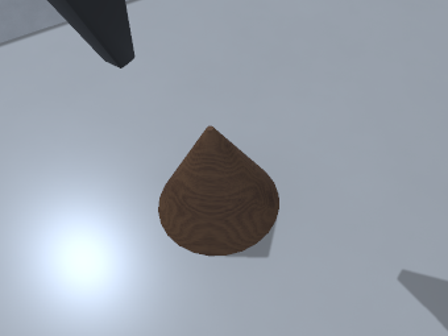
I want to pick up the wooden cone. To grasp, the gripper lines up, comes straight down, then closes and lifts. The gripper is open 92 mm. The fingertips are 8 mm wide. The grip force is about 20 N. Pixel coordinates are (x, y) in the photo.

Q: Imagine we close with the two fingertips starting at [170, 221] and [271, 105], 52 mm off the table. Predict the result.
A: It slips out as the fingers close.
